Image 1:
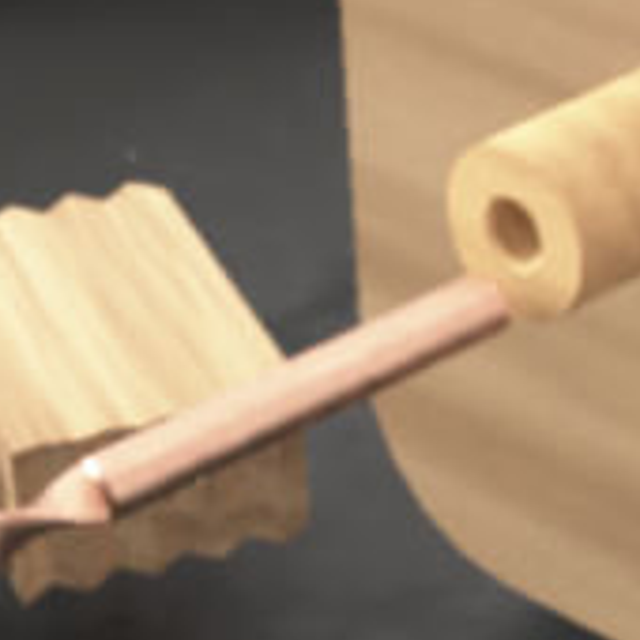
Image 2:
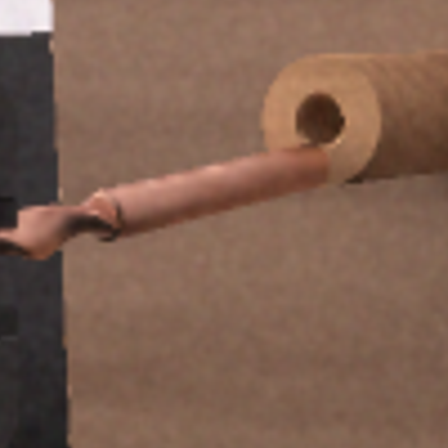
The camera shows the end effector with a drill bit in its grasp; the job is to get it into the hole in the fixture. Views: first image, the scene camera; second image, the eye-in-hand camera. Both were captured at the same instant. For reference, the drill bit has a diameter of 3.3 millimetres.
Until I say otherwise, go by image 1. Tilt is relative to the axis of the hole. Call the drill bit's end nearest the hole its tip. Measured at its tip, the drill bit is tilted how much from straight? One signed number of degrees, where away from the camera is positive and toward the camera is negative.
-10°

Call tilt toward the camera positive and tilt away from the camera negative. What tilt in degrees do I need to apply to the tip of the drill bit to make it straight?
-10°

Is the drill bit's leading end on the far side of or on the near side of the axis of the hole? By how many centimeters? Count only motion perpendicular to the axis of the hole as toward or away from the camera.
0.17 cm to the far side

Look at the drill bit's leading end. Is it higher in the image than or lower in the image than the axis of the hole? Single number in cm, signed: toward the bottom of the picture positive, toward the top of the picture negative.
0.25

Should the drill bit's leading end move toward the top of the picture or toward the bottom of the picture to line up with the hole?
Up
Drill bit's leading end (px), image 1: [495, 298]
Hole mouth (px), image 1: [512, 234]
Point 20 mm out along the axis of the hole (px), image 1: [200, 385]
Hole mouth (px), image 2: [320, 121]
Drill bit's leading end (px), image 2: [313, 164]
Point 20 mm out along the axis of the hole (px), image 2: [175, 132]
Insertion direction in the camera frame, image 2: [0.51, -0.09, 0.85]
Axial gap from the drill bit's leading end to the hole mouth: 0.14 cm
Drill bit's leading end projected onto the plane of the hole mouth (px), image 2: [322, 163]
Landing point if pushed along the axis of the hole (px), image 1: [516, 288]
